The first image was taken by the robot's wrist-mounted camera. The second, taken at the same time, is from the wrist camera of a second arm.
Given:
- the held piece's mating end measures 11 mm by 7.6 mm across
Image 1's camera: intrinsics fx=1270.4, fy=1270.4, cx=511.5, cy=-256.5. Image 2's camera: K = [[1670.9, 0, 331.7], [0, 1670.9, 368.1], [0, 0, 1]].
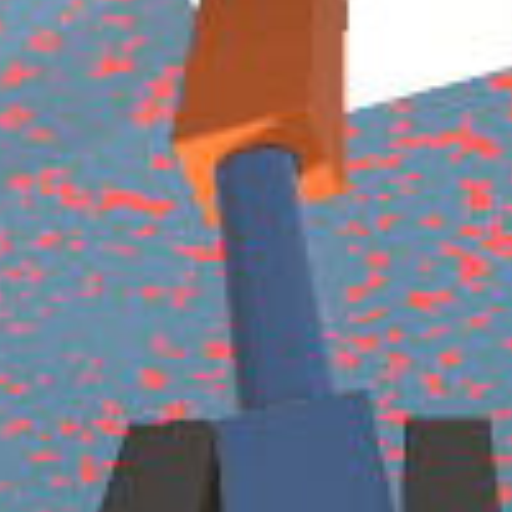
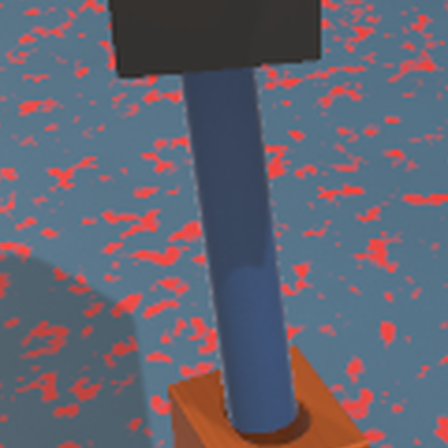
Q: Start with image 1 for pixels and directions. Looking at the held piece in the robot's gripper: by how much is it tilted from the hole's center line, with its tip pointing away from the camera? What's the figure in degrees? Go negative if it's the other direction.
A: 3

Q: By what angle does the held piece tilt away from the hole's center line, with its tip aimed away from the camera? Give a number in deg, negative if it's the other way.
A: 3

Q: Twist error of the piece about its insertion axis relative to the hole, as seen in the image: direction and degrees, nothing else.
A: clockwise 16°

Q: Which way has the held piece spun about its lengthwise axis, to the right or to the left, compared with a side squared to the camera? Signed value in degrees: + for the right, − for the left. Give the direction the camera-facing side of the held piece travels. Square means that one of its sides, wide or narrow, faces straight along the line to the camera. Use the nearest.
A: 4

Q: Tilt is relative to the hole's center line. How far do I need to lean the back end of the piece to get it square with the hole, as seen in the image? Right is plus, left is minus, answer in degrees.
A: -9°

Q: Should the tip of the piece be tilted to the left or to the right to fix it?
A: The tip should be tilted to the right.

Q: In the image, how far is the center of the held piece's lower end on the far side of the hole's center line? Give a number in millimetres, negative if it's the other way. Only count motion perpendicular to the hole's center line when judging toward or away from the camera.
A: -1
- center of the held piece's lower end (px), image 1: (254, 173)
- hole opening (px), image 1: (257, 171)
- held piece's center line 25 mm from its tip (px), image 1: (273, 310)
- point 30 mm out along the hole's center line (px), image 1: (238, 351)
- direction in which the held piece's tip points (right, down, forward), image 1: [-0.28, -0.35, 0.90]
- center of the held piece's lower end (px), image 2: (261, 407)
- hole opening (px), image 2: (266, 411)
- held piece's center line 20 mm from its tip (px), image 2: (239, 245)
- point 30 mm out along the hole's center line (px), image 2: (250, 185)
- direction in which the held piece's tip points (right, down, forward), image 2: [0.09, 0.86, 0.50]
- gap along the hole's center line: 1 mm
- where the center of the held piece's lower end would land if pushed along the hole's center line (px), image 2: (261, 414)
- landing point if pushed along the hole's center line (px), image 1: (254, 167)

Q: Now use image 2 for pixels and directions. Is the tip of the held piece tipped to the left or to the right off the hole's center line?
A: right

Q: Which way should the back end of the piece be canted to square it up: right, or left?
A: It should be canted right.
